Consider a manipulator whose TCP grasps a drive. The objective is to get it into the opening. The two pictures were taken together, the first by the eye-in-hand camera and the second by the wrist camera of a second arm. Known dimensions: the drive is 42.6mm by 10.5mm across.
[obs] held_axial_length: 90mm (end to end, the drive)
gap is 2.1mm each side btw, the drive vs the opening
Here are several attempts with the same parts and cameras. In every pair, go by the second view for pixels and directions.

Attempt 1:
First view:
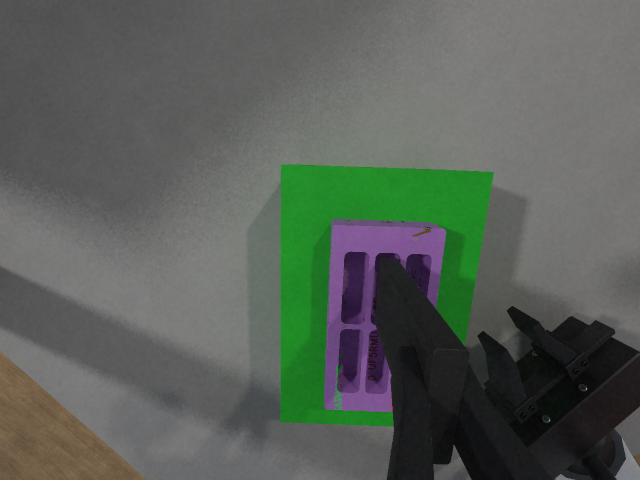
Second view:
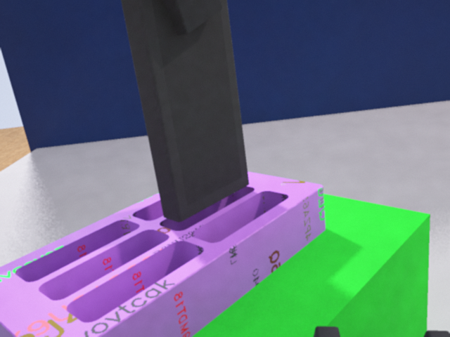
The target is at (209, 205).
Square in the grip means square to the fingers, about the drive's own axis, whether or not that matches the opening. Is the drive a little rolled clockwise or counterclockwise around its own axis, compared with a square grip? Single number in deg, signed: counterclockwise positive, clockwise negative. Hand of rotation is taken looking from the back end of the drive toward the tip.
0

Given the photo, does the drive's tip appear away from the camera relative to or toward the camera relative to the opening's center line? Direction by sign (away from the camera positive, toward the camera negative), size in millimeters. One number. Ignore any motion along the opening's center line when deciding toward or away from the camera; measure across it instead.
0

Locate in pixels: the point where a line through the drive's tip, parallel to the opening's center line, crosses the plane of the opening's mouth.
(209, 205)

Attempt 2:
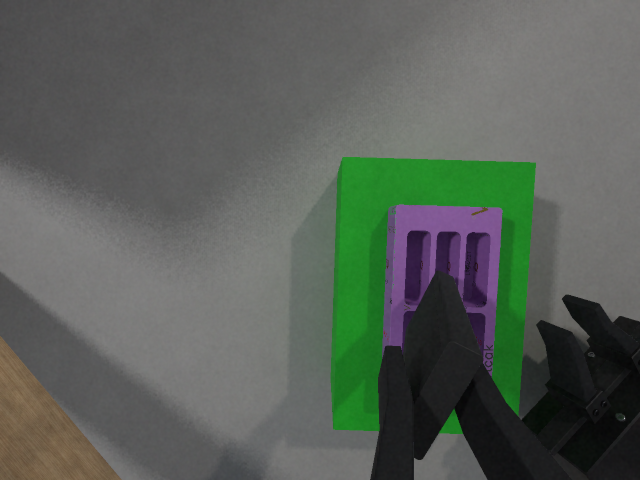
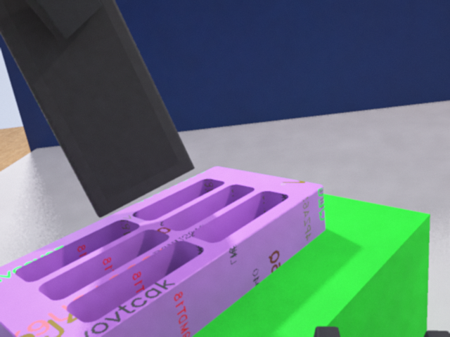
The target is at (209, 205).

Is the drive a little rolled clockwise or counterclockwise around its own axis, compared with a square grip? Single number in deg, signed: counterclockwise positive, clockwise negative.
-20

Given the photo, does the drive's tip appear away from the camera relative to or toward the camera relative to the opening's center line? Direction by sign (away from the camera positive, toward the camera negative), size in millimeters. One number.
-1

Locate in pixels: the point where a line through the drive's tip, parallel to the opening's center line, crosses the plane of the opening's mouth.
(152, 217)

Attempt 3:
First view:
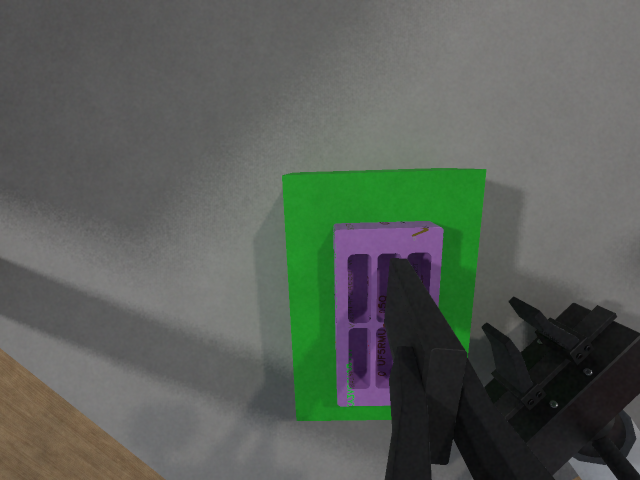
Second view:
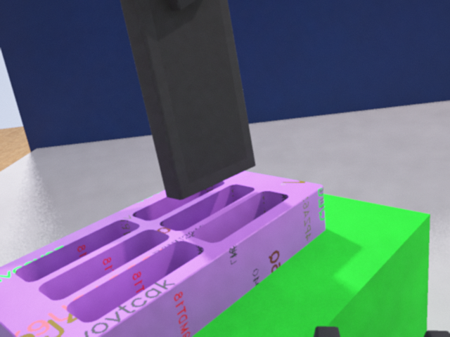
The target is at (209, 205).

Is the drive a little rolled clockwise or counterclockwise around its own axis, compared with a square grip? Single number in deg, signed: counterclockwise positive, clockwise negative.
0

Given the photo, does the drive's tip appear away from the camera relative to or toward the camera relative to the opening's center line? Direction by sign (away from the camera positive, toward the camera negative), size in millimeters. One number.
0

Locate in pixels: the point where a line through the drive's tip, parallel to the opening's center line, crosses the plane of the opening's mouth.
(217, 204)

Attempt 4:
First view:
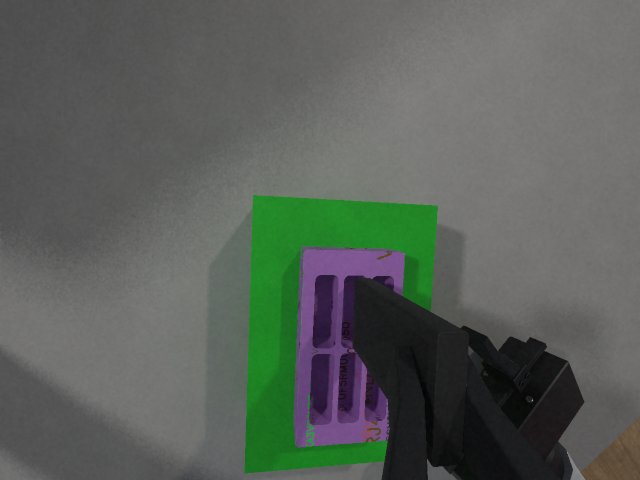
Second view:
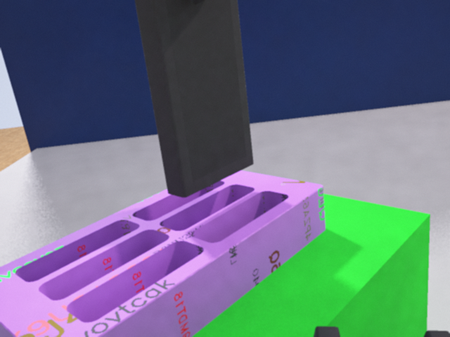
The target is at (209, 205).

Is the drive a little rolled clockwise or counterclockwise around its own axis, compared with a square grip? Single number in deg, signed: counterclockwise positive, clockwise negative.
0

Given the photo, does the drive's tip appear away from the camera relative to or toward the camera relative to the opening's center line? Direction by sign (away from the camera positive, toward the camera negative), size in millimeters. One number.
1

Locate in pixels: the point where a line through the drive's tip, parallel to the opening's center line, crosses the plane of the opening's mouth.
(217, 203)
